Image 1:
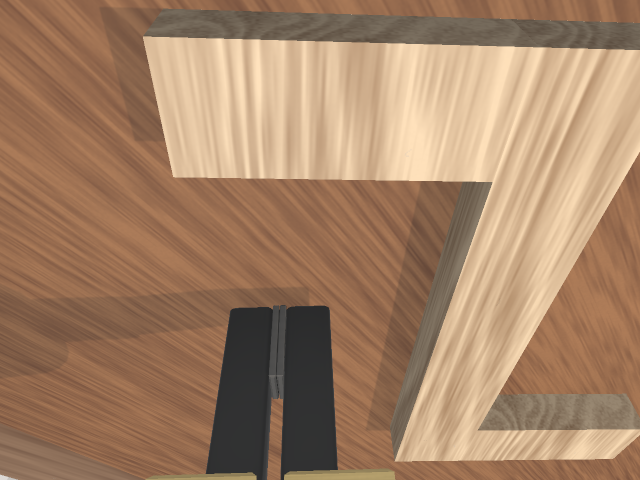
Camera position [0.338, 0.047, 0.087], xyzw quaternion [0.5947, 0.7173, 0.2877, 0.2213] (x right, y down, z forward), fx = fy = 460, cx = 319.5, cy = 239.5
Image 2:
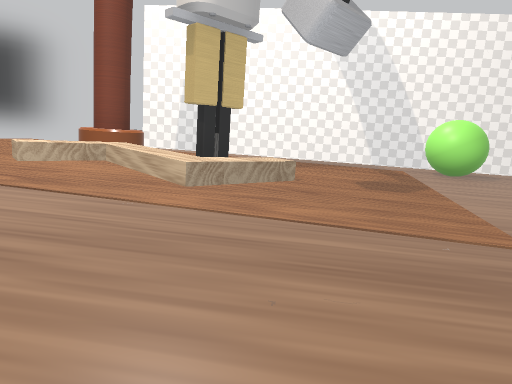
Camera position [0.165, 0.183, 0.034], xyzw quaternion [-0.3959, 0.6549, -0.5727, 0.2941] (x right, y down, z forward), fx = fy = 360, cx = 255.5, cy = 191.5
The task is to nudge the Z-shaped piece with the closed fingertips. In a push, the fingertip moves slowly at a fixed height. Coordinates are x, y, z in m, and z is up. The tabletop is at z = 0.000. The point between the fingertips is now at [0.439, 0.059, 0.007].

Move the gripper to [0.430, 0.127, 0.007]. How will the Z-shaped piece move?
It slides along with almost no turn.
